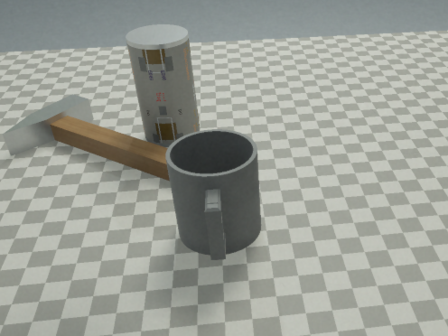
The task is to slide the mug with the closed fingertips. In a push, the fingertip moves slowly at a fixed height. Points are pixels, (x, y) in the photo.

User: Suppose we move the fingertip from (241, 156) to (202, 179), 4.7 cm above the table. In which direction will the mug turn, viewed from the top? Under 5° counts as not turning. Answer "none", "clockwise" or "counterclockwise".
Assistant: counterclockwise
